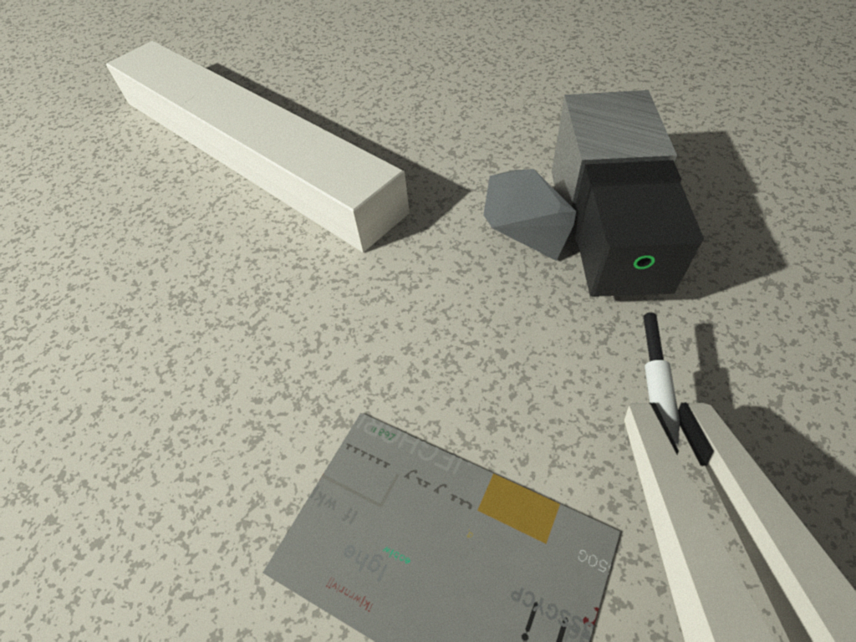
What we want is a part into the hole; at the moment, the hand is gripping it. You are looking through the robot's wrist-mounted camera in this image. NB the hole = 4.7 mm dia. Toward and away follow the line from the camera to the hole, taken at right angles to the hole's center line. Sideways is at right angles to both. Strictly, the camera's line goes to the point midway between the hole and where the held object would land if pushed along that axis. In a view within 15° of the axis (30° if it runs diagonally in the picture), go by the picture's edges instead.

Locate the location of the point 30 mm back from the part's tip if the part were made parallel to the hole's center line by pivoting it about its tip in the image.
(675, 400)
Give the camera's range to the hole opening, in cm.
18.2 cm
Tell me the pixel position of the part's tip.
(649, 314)
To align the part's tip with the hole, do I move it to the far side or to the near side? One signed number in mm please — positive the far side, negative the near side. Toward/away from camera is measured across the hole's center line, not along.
-7
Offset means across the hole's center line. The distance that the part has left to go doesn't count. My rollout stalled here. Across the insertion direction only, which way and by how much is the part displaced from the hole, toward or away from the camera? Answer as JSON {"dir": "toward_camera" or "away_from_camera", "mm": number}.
{"dir": "away_from_camera", "mm": 7}
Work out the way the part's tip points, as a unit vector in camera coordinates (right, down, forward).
[0.09, -0.85, 0.52]
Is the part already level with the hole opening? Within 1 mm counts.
No
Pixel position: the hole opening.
(644, 262)
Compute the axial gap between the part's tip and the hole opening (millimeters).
15 mm
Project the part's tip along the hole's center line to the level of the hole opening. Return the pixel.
(638, 276)
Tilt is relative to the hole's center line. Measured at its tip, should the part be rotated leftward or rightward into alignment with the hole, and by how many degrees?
Leftward, 6°
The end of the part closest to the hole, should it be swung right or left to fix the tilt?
It should be swung left.
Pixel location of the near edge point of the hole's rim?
(642, 258)
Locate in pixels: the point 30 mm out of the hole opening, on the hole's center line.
(668, 340)
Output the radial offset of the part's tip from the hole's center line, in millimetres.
7 mm
